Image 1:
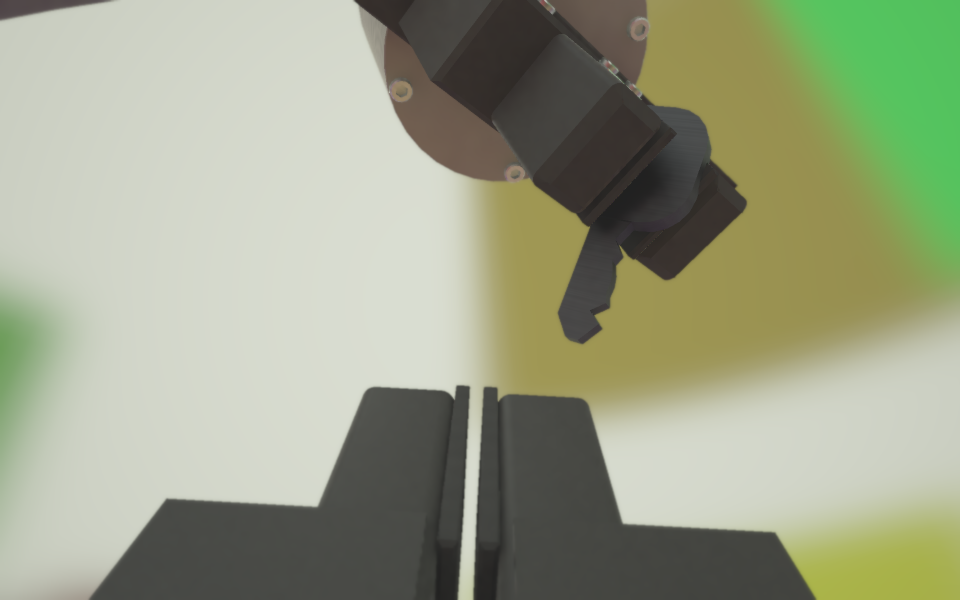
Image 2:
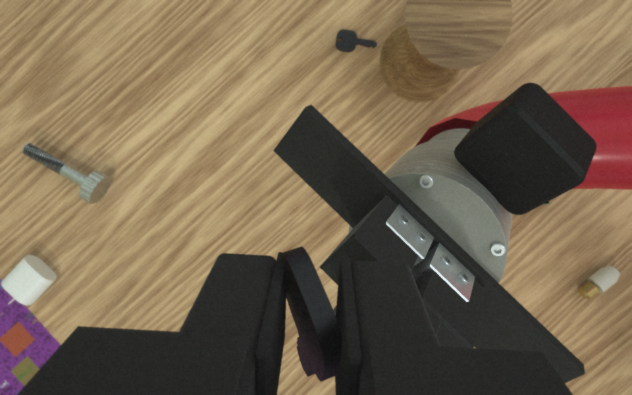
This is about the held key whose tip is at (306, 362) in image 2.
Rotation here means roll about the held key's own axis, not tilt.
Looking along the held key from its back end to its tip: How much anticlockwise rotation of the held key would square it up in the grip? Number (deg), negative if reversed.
-24
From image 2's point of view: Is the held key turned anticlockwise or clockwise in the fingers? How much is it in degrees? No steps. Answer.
24° anticlockwise
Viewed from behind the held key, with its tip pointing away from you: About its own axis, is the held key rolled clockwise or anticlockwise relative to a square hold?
Anticlockwise
